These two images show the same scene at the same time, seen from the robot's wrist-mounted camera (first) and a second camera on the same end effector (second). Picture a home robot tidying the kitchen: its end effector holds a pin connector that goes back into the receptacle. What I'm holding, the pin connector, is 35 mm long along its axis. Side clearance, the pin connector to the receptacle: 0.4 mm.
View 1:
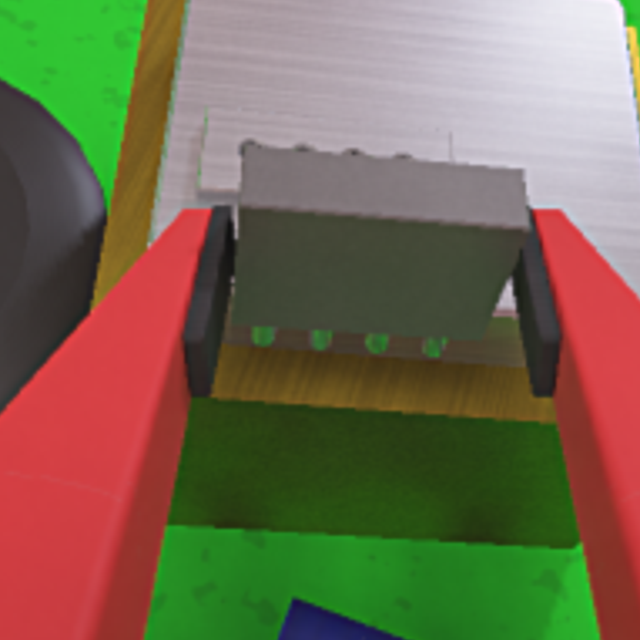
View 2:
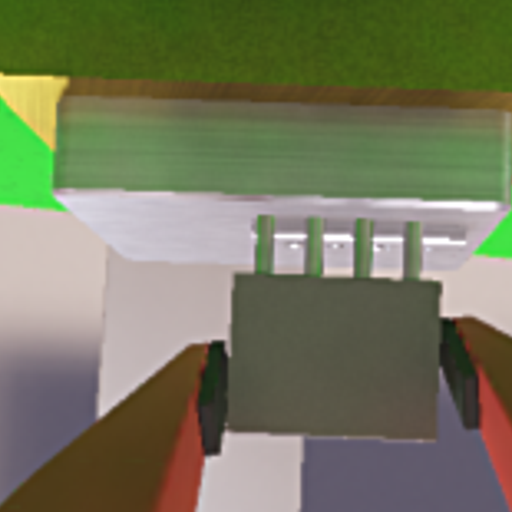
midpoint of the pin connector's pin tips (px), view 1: [348, 341]
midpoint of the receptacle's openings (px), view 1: [329, 158]
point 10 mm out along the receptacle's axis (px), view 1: [335, 117]
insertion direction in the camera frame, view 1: [-0.13, 0.51, 0.85]
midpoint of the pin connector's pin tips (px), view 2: [339, 219]
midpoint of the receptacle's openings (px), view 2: [357, 246]
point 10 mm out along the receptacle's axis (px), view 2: [355, 297]
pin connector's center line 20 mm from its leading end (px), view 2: [334, 342]
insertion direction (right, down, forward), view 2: [0.03, -0.99, 0.13]
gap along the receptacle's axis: 1.4 mm
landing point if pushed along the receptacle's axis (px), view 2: [340, 210]
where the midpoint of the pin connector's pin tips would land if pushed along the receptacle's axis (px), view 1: [347, 346]

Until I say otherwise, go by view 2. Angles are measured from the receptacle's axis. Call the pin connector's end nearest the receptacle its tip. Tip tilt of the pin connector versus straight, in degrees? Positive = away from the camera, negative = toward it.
-3°

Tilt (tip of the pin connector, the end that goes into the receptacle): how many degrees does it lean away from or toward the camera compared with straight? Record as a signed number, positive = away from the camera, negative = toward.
-3°

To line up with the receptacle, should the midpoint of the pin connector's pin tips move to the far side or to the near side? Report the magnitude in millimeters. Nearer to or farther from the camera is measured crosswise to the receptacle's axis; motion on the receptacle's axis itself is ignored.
32.9 mm to the far side

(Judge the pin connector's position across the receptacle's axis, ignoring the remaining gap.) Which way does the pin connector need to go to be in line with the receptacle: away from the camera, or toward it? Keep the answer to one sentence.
It needs to go away from the camera.

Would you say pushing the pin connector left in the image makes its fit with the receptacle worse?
Yes

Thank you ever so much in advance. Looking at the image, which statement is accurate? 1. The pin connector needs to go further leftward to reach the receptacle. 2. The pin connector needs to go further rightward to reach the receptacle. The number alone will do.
2

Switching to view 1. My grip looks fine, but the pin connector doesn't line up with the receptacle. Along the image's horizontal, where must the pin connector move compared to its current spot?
To the left of it.

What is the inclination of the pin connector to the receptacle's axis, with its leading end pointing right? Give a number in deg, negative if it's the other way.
0

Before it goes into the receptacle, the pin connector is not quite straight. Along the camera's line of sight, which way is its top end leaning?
Away from the camera

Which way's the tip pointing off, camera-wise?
Toward the camera.
